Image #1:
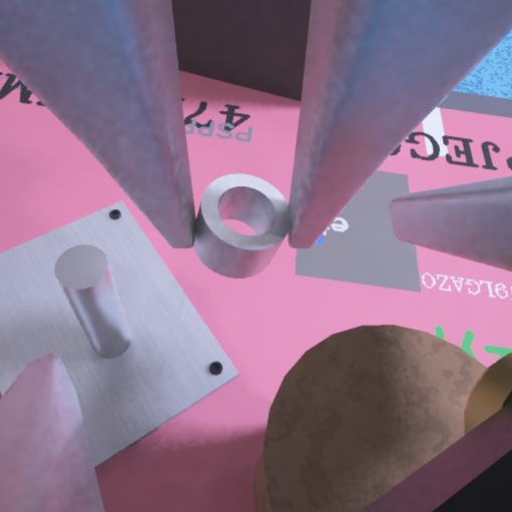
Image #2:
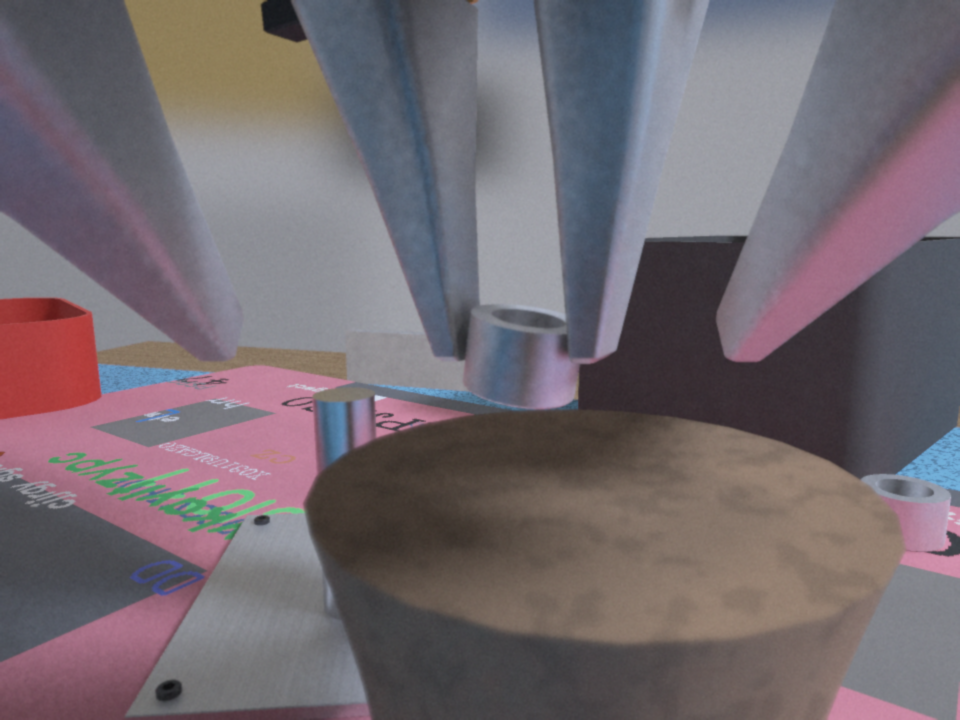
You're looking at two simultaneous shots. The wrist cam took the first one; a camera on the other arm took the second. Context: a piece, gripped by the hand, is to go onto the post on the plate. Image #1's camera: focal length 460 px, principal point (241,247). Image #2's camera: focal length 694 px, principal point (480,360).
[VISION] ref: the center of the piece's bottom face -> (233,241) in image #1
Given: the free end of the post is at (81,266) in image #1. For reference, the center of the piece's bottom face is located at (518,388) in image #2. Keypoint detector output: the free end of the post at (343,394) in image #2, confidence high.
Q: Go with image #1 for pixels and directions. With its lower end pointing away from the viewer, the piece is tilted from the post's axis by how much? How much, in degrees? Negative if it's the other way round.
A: 3
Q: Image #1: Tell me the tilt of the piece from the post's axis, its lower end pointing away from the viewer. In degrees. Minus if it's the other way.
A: 3
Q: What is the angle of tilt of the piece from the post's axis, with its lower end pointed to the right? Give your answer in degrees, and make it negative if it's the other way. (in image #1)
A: -9
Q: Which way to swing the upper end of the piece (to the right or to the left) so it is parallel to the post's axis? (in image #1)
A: Left
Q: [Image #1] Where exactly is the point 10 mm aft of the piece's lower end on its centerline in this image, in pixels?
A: (243,218)
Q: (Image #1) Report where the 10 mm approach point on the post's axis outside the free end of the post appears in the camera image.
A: (72,243)
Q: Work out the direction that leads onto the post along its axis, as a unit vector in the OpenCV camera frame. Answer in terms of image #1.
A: [-0.08, 0.55, 0.83]
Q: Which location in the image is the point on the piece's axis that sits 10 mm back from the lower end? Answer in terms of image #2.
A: (525,336)
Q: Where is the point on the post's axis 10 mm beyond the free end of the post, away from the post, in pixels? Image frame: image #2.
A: (341,346)
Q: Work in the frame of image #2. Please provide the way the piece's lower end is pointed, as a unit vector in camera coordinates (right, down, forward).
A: [-0.12, 0.95, 0.29]
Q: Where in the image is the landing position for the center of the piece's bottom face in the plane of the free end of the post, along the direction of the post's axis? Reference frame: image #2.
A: (518,409)
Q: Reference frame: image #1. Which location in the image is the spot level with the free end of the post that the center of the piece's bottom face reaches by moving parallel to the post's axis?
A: (232,250)
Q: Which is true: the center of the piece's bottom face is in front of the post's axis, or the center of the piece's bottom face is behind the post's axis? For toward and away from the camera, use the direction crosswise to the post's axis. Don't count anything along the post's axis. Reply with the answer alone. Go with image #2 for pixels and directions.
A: In front
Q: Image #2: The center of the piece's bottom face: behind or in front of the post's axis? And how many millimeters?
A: In front, 15 mm
